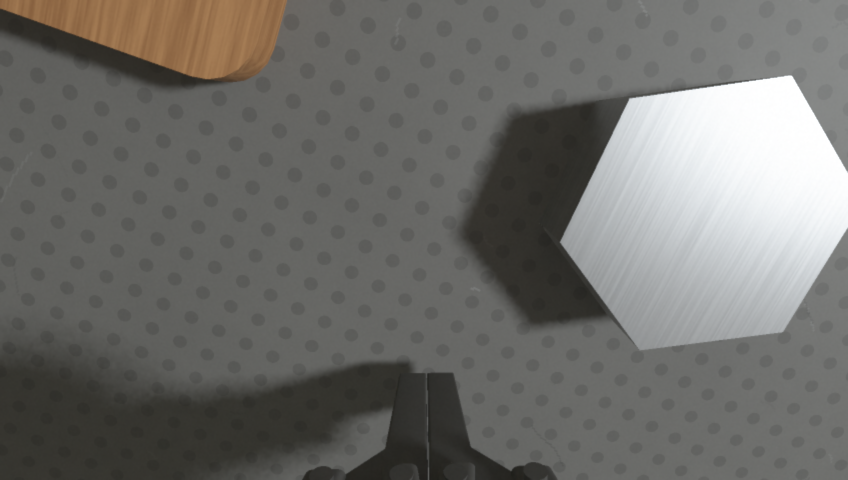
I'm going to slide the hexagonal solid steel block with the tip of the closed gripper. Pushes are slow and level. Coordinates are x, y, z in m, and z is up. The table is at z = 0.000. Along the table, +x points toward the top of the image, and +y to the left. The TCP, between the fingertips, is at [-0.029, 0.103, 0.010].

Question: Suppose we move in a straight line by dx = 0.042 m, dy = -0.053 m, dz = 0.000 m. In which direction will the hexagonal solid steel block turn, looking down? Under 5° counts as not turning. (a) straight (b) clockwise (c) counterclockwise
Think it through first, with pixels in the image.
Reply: The push goes from [426, 394] to [643, 238].
In the image, it goes mostly right.
The center of mass is at [686, 212].
The push's line passes through the center of mass.
Pushing right, through the center of mass, slides it with almost no turn.
Answer: a
